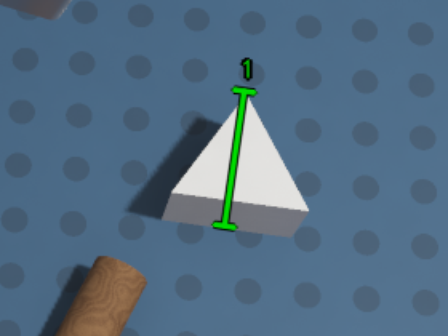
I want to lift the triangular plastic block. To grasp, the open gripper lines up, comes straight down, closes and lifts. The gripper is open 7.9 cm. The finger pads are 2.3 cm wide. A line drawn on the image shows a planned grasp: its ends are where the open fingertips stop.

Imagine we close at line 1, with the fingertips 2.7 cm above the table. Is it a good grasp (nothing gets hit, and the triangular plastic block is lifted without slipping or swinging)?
Yes.
